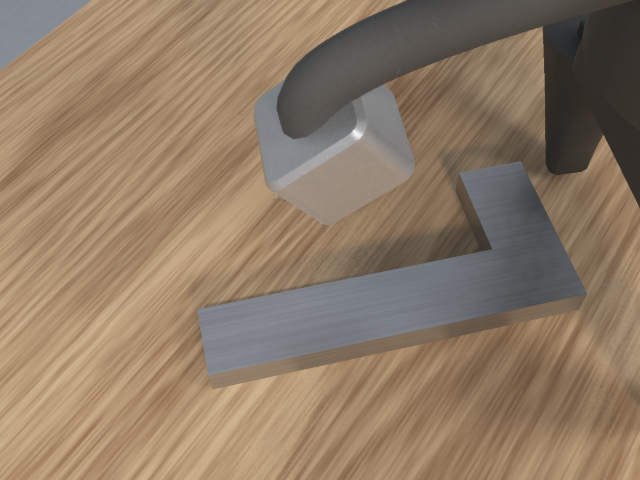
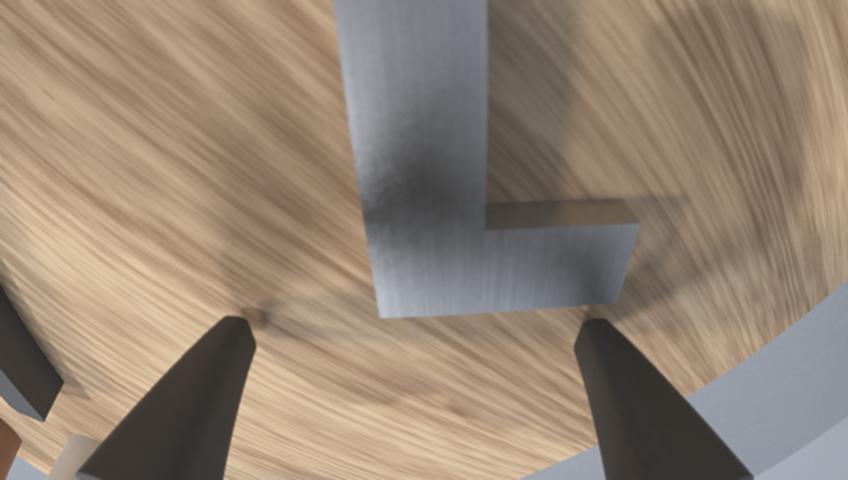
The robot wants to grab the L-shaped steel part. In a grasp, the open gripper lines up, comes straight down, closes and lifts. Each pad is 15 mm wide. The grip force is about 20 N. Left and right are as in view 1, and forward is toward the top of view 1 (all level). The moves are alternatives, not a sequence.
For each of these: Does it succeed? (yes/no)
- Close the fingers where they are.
no
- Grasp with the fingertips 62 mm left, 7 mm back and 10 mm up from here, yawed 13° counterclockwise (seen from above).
no
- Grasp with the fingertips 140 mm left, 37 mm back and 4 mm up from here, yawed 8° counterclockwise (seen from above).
no
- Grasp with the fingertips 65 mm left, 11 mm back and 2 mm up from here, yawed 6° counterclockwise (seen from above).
yes
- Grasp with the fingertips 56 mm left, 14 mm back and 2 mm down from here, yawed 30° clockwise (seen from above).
no
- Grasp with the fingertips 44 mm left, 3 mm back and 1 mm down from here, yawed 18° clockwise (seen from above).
no
